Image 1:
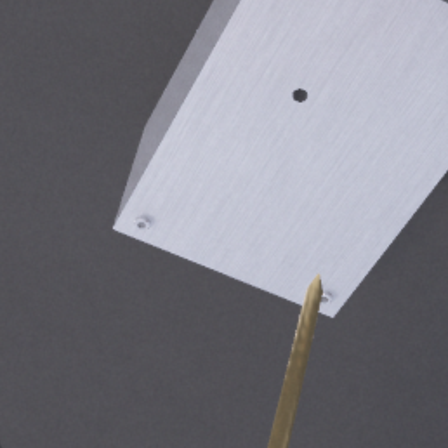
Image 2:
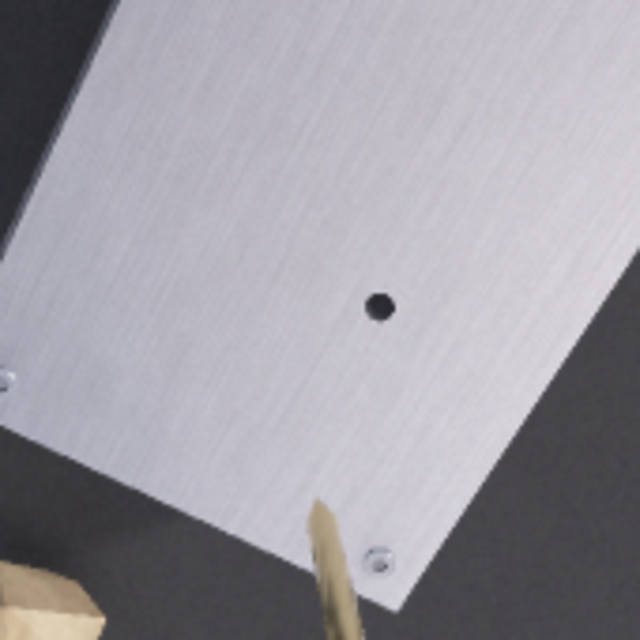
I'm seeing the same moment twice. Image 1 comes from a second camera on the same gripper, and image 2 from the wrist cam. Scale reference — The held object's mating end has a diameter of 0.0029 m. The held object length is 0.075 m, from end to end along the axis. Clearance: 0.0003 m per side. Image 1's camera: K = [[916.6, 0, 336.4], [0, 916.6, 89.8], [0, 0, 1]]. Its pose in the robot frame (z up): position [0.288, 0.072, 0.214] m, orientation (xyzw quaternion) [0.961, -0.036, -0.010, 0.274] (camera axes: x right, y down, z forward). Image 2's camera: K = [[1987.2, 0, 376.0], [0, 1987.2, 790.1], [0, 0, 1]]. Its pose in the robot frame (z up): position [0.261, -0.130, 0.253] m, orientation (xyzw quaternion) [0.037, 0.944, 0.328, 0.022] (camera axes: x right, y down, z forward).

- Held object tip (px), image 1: (318, 274)
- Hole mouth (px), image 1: (300, 95)
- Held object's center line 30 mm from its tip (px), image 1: (285, 414)
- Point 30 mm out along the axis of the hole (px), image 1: (294, 178)
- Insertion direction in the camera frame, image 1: [0.00, -0.53, 0.85]
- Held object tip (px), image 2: (317, 499)
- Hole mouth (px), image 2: (379, 307)
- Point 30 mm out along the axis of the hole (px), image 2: (375, 435)
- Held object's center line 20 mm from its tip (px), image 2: (342, 620)
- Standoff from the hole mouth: 51.1 mm
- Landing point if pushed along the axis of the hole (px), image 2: (335, 267)
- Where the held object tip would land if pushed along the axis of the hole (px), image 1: (322, 113)
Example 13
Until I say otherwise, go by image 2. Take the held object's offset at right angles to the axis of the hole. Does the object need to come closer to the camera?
No.
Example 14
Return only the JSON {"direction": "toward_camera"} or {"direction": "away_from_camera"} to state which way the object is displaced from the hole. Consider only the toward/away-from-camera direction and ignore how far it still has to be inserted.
{"direction": "toward_camera"}
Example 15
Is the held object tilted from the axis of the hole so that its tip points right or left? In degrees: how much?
Left, 8 deg
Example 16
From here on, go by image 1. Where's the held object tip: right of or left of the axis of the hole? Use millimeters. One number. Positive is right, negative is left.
5.1
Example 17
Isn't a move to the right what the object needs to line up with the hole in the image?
No
